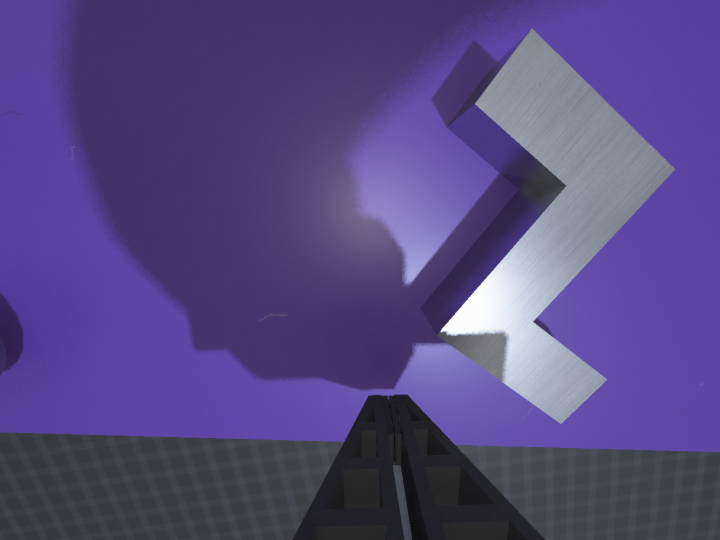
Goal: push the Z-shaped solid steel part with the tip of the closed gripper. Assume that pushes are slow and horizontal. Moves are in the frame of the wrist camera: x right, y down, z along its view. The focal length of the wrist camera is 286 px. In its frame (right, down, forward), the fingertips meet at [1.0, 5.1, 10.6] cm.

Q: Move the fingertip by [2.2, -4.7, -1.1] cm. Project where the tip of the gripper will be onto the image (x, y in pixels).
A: [456, 281]

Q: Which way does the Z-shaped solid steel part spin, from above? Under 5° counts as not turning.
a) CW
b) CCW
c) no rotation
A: a

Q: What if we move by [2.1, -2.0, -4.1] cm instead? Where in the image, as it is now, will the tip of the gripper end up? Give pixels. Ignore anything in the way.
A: [497, 407]
